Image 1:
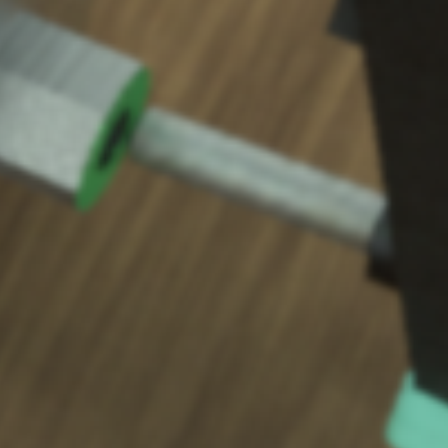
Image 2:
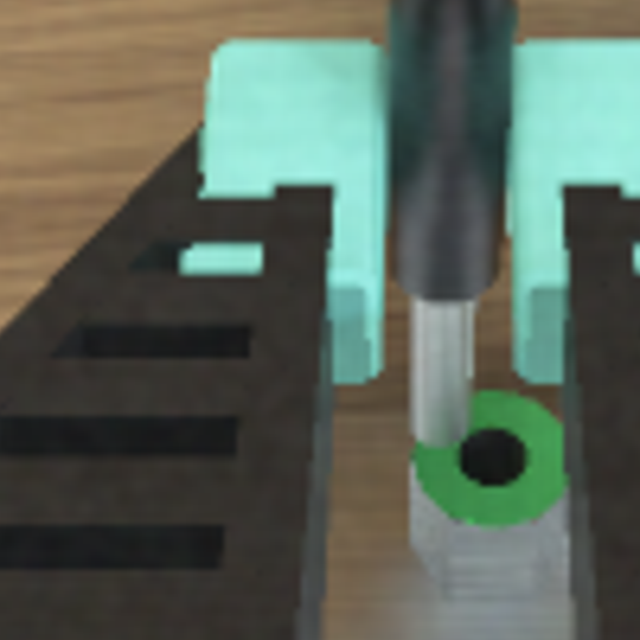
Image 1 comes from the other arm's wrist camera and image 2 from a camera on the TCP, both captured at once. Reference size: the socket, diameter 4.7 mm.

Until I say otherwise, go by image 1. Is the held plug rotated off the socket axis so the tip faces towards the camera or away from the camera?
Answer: away

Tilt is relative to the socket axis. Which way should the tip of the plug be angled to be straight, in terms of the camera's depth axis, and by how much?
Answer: Toward the camera, 4°

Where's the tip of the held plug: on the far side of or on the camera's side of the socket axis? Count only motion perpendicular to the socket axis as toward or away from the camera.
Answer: far side

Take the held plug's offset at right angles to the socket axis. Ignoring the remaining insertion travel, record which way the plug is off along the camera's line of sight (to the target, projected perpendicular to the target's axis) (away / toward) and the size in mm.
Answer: Away, 4 mm
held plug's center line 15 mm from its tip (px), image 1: [345, 213]
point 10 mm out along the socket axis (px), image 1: [252, 202]
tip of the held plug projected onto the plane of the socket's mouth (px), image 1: [131, 130]
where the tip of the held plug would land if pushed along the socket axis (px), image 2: [439, 427]
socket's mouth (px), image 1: [113, 139]
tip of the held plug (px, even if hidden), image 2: [439, 425]
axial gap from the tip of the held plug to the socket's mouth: 0 mm
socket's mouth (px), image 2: [492, 457]
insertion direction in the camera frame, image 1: [-0.84, -0.42, 0.36]
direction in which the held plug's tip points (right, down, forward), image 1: [-0.83, -0.36, 0.43]
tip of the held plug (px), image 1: [135, 131]
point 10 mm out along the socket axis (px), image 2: [495, 354]

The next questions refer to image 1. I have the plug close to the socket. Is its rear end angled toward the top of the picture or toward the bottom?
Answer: Top

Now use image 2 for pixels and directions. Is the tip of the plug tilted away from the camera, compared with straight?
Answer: Yes

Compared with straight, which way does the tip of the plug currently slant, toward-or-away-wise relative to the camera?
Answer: Away from the camera
